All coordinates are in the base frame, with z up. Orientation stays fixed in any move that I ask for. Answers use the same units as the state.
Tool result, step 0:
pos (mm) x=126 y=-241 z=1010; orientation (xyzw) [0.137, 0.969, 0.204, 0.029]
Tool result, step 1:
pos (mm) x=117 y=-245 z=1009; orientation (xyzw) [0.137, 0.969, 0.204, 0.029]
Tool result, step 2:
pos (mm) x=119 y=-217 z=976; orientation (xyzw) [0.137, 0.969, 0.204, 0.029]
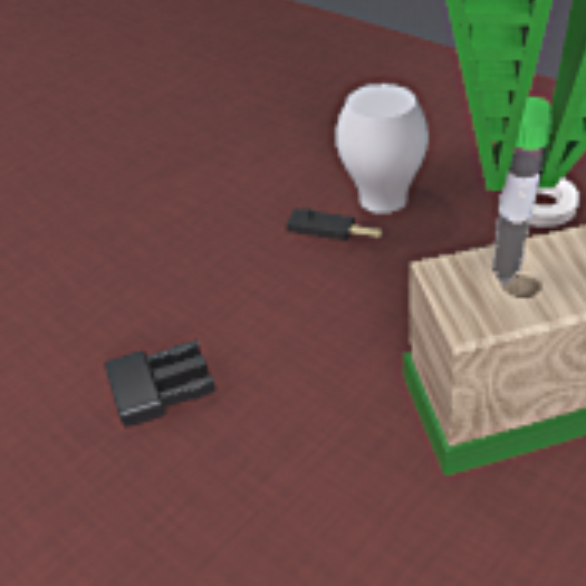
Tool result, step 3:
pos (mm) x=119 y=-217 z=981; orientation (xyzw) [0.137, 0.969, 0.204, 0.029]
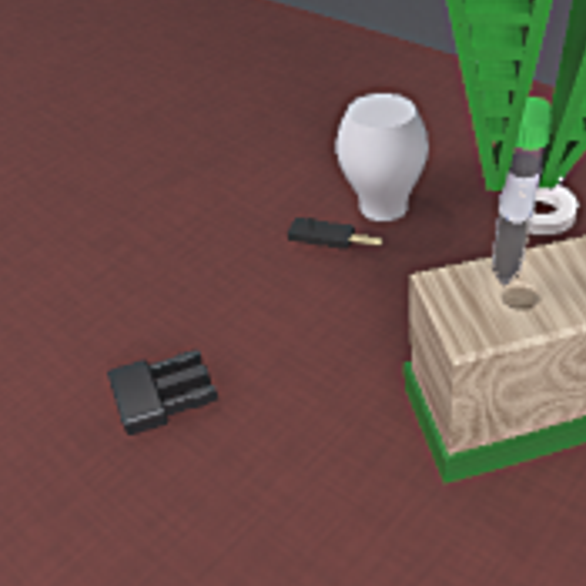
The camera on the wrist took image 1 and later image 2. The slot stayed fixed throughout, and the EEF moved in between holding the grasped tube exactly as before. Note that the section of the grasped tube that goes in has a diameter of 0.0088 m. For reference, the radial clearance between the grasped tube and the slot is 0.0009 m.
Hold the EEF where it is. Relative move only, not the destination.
x=0 y=0 z=0
